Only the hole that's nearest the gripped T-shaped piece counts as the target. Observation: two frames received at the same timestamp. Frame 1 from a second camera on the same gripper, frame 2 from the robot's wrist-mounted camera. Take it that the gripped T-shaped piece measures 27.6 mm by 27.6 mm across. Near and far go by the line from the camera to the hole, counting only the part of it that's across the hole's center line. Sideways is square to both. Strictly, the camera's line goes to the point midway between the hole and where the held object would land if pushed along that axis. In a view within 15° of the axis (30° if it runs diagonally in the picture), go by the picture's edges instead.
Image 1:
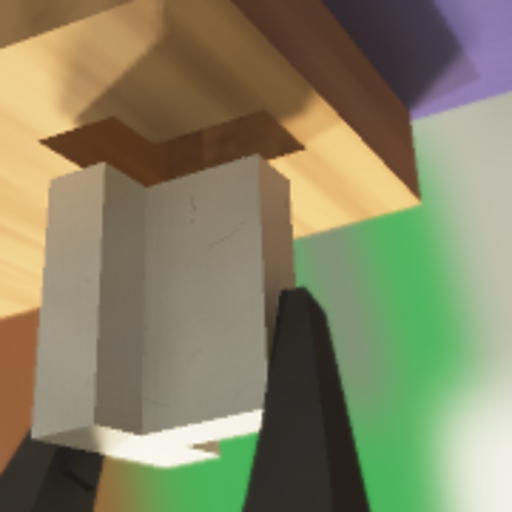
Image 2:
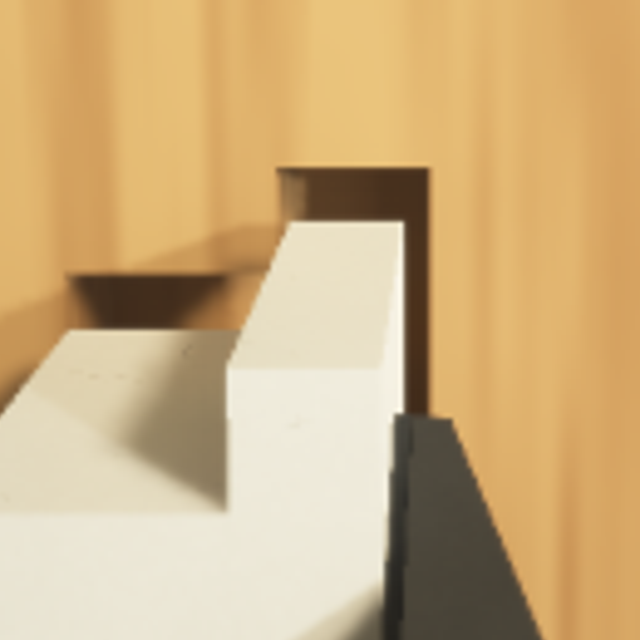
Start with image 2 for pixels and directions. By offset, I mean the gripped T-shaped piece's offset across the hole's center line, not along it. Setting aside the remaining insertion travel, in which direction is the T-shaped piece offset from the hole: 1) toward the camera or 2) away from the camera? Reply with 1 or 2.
2
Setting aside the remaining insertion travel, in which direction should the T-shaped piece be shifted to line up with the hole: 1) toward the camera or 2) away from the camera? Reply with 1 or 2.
1
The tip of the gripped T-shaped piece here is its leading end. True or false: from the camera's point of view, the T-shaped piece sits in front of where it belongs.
False
